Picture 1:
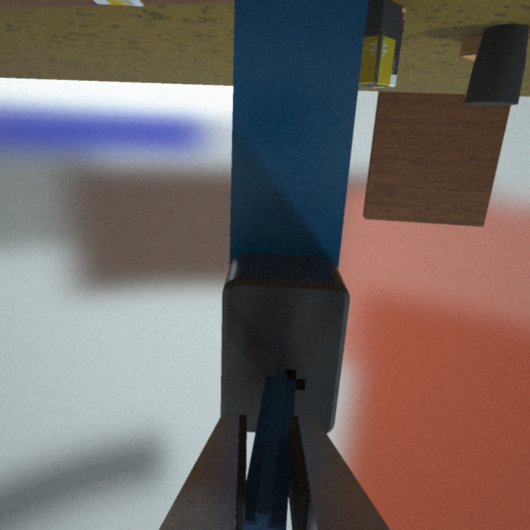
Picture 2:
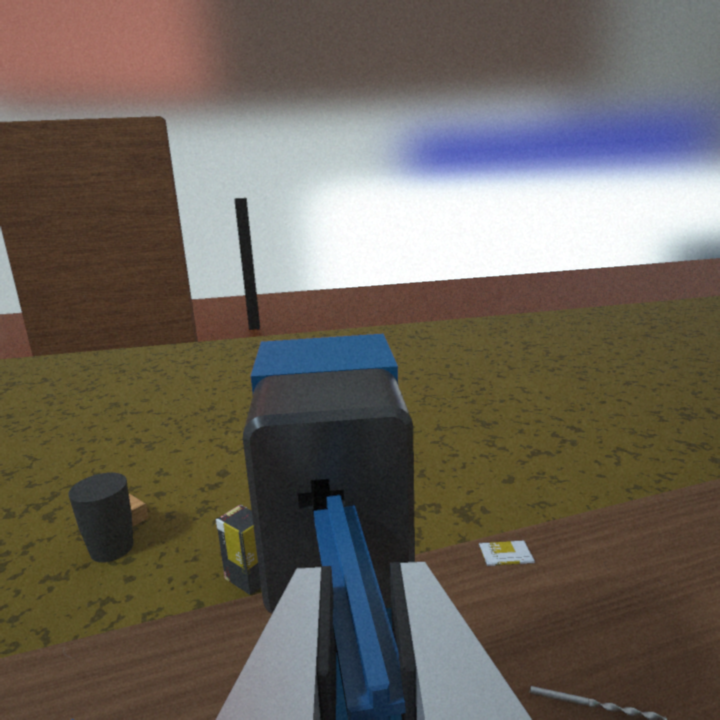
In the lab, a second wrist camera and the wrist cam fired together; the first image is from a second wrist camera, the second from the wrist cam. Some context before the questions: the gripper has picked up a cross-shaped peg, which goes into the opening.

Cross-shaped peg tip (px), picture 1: [280, 381]
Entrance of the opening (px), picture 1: [288, 383]
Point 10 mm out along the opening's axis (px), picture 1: [290, 403]
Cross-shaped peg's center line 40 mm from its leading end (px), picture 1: [267, 486]
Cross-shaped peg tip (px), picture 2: [334, 512]
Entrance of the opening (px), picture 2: [321, 499]
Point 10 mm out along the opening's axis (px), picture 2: [322, 525]
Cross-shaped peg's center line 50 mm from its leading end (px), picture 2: [379, 708]
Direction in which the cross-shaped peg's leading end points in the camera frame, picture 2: [-0.17, -0.31, 0.94]
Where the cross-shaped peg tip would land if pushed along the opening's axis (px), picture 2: [334, 507]
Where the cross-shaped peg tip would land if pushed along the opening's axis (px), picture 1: [280, 377]
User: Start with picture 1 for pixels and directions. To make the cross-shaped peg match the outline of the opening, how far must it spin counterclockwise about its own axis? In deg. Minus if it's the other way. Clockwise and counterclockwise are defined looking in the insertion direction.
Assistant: 0
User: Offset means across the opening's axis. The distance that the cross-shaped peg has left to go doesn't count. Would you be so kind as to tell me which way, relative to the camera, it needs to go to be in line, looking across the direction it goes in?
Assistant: Away from the camera
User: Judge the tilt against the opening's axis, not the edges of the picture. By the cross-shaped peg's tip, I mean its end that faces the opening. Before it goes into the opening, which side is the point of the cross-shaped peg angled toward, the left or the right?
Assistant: It's angled toward the right.
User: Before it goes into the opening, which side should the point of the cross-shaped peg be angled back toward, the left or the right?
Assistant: It should be angled back toward the left.
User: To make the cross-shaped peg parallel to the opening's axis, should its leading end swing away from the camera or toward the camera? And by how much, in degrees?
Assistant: Toward, 1 deg
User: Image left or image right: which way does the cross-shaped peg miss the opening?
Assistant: Image left
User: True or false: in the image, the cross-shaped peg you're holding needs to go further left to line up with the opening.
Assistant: False
